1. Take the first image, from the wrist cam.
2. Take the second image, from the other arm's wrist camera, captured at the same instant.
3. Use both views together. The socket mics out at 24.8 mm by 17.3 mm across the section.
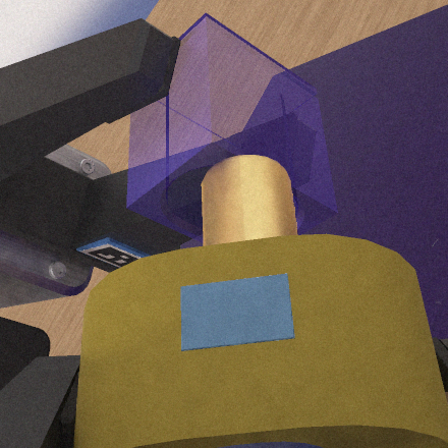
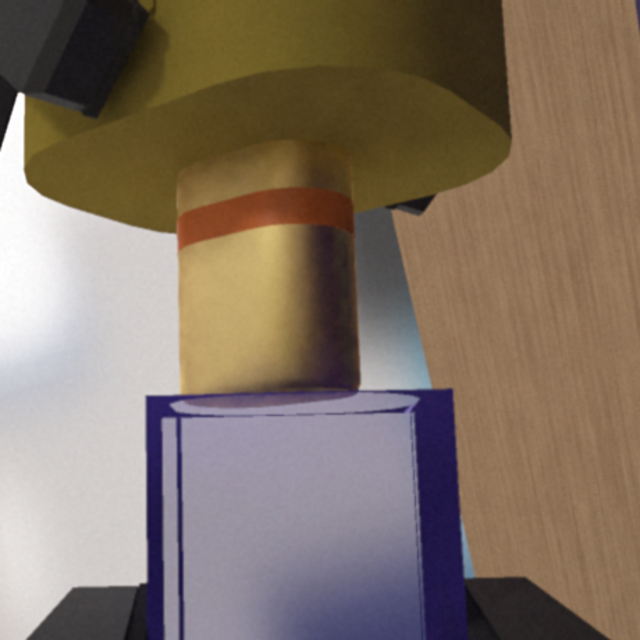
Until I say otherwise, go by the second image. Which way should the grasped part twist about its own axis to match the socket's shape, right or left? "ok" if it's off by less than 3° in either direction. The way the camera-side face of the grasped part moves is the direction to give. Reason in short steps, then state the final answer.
Across its tip, its midline runs from [199, 406] to [346, 389]
Matched to the socket, that would run from [177, 400] to [359, 396]
So it's rolled about 38° left
Final answer: Right
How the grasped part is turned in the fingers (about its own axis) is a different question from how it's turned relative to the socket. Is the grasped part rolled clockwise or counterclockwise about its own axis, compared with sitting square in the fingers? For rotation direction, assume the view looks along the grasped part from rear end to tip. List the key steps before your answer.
Across its tip, its midline runs from [199, 406] to [346, 389]
Square in the fingers, that would run from [208, 407] to [337, 388]
So it's rolled about 9° counterclockwise
Final answer: Counterclockwise
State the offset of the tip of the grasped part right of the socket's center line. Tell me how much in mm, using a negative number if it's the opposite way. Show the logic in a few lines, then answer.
Tip at [268, 398], socket at [293, 404]
Gap along the axis ≈ 1.4 mm
Pushed straight in, it lands at [269, 411]
Its miss has a component of 24.2 px left
Scale that way ≈ 9.2 px/mm
Offset = 24.2 / 9.2 = 2.6 mm
Final answer: -2.6
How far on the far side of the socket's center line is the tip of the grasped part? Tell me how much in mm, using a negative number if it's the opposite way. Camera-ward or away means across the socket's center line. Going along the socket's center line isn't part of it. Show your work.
The second image: tip at [268, 398], socket at [293, 404]
The first image: tip at [248, 195], socket at [233, 210]
Let g be the gap along the axis, d the offset away from the second image's camera, and s the offset to the right in the second image
s ≈ -2.6 mm
In the second image it looks 0.8 mm out along the axis: 0.99 g - 0.11 d = 0.8
In the first image it looks 2.6 mm across the axis (right is positive): 0.74 d + 0.67 s = 2.6
Solving: g = 1.5 mm, d = 5.9 mm
Final answer: 5.9
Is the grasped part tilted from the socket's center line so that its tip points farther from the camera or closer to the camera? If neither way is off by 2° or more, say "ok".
ok
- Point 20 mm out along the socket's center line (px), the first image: [240, 314]
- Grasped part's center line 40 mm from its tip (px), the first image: [268, 437]
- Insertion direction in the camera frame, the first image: [-0.04, -0.79, 0.61]
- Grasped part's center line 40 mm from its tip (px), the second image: [259, 63]
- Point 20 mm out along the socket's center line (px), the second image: [287, 222]
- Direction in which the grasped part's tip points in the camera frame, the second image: [0.02, 0.99, -0.17]
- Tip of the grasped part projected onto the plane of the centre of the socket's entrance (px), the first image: [248, 188]
